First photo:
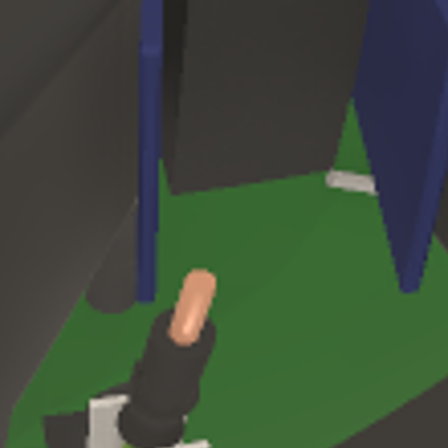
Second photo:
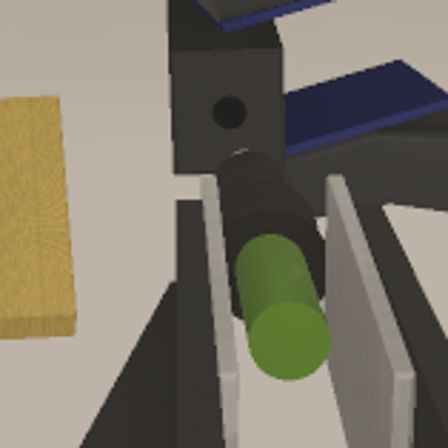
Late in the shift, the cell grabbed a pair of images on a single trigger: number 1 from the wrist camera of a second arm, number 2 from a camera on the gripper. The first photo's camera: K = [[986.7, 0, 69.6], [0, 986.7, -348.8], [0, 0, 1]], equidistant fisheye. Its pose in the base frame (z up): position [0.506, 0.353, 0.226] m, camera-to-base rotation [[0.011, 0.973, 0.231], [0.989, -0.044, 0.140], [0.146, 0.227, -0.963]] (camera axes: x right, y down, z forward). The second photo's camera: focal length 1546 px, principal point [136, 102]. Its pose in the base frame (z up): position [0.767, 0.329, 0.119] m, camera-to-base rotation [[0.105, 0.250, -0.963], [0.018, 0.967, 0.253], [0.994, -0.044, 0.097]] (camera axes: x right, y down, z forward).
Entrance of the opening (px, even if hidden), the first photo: [234, 137]
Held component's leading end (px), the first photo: [201, 281]
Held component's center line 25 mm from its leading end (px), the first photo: [168, 375]
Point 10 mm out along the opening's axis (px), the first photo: [225, 194]
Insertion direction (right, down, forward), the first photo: [-0.01, -0.94, -0.35]
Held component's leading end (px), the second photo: [243, 166]
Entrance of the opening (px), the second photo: [229, 112]
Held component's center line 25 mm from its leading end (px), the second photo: [258, 221]
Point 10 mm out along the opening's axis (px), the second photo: [233, 134]
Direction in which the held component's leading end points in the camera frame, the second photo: [0.01, -0.17, 0.99]
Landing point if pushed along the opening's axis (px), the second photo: [232, 102]
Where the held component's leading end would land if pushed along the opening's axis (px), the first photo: [222, 142]

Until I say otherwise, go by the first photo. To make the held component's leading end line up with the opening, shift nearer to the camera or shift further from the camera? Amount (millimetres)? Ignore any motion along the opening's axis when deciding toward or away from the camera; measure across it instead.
1 mm further

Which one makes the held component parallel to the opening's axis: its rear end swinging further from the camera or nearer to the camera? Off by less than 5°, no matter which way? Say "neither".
neither

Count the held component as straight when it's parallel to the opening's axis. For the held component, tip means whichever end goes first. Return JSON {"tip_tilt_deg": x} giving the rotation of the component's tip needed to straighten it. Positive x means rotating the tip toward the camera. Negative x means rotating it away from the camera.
{"tip_tilt_deg": 2}

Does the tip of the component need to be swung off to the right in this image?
No.

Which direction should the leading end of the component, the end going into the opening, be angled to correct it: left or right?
left

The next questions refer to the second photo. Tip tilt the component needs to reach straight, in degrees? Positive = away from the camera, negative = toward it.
-6°
